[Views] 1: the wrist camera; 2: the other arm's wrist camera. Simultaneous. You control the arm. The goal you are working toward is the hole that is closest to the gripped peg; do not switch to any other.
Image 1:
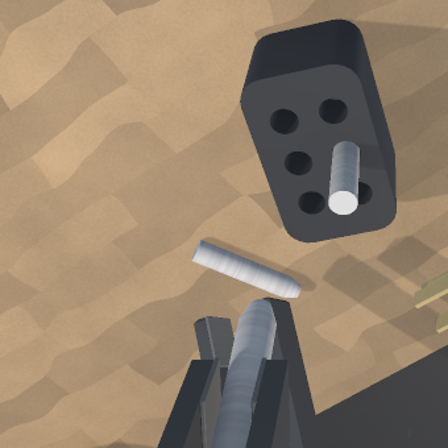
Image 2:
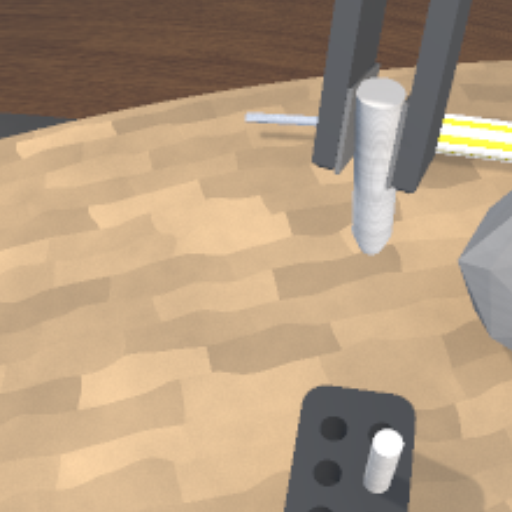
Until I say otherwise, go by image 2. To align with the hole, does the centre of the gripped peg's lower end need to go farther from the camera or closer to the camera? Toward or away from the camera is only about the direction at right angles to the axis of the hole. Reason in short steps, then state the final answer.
Image 2: tip at (370,245), hole at (333,428)
Image 1: tip at (260,307), hole at (284,121)
Let g be the gap along the axis, d the offset away from image 2's camera, and s the offset to the right in image 2
s ≈ 2.9 mm
In image 2 it looks 36.1 mm out along the axis: 0.44 g + 0.9 d - 0.01 s = 36.1
In image 1 it looks 38.0 mm out along the axis: 0.51 g - 0.78 d - 0.37 s = 38.0
Solving: g = 79.0 mm, d = 1.5 mm
So: closer
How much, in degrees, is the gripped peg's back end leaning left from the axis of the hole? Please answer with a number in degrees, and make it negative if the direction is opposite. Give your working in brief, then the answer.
Tip at (370,245)
30 mm back along its center line: (378,131)
If it were straight, that would be at (386,126)
The difference has a component of 7.7 px left
At about 6.19 px/mm, that's 7.7 / 6.19 = 1.2 mm
Its back end leans asin(1.2 / 30) = 2° that way, so its tip points right
So: 2
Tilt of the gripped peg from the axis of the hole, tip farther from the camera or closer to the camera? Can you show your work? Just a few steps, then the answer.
If it were straight, the gripped peg would be seen about 42° from end-on
It's seen about 39° from end-on
Its back end leans 42 - 39 = 3° closer to the camera, so its tip points farther from the camera
So: farther
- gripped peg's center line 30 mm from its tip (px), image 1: (237,428)
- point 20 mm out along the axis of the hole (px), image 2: (338,395)
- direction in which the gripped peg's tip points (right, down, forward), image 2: [0.05, 0.44, 0.90]
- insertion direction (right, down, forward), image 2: [0.00, 0.48, 0.88]
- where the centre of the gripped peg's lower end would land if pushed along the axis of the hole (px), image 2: (344,426)
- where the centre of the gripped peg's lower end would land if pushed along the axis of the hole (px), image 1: (293,115)
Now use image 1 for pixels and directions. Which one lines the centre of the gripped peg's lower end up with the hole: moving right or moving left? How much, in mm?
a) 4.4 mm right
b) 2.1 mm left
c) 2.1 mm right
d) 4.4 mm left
b
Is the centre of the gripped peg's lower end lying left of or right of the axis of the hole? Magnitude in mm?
right, 2.1 mm
